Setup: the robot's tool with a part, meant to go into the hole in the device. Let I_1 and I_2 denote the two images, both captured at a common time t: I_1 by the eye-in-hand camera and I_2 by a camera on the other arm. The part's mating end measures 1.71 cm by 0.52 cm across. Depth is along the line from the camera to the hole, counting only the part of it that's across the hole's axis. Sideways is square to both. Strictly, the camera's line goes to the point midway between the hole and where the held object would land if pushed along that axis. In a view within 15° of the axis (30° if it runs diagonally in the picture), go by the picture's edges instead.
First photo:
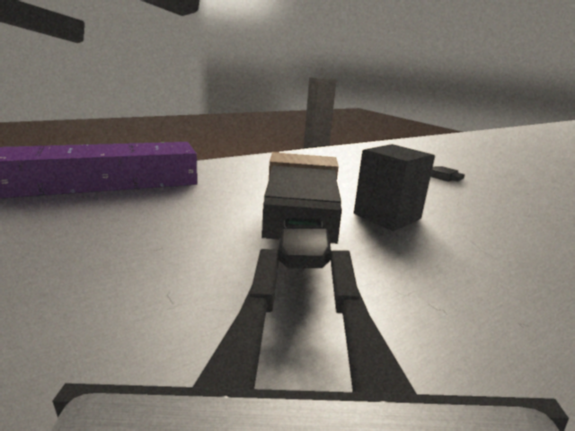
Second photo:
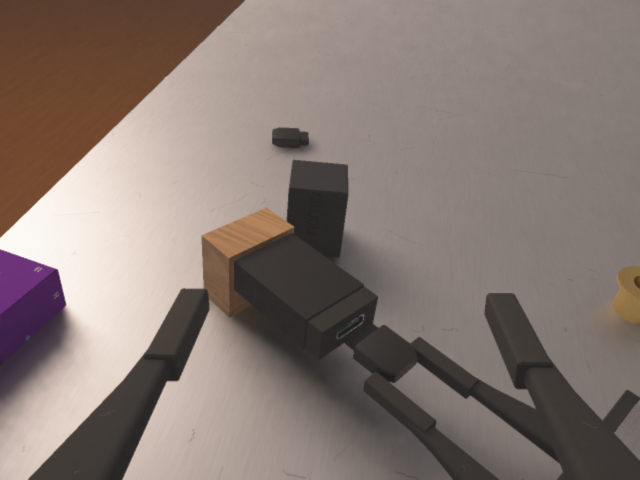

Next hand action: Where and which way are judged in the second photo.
Twist the part 4° clockwise, as seen from its rear end. Move the part 1 mm to the near side. Then guide it straight in.
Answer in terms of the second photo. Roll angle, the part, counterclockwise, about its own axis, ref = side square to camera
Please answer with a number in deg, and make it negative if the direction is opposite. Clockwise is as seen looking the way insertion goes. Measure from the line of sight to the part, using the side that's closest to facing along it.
-35
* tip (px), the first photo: (304, 229)
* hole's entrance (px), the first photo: (303, 224)
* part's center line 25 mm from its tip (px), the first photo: (304, 255)
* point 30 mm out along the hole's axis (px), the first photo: (302, 254)
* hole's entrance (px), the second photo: (350, 326)
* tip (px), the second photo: (356, 331)
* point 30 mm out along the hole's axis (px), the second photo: (399, 364)
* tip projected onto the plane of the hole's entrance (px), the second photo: (351, 327)
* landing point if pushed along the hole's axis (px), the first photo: (304, 226)
